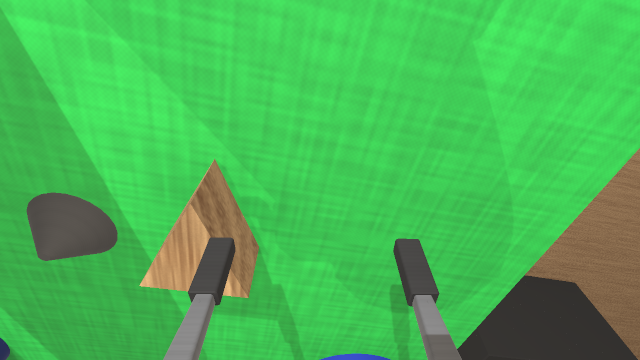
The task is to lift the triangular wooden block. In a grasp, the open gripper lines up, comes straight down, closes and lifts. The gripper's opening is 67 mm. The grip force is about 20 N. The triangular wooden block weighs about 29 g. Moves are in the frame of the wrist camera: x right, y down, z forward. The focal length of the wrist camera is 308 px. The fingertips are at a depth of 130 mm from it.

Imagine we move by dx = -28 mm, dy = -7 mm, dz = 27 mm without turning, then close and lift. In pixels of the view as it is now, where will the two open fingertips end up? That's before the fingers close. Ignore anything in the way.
[194, 218] and [326, 219]

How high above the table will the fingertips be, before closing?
8 mm

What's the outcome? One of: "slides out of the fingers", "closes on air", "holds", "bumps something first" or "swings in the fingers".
bumps something first
